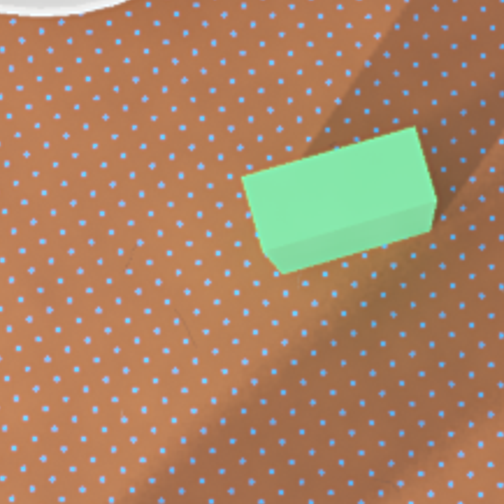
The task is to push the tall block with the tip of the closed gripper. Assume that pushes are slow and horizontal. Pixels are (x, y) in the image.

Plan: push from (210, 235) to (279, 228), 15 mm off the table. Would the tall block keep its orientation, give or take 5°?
Yes.
